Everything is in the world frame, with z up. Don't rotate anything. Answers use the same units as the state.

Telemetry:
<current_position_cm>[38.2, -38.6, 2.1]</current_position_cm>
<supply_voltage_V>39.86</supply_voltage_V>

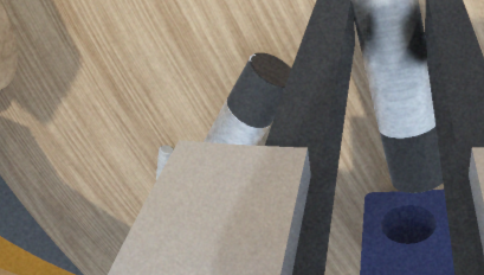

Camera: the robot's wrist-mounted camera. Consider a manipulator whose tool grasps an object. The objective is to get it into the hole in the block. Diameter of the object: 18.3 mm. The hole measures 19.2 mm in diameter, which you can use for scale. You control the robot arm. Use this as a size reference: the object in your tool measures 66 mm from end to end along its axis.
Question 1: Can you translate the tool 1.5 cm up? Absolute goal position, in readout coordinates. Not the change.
[38.2, -38.6, 3.6]
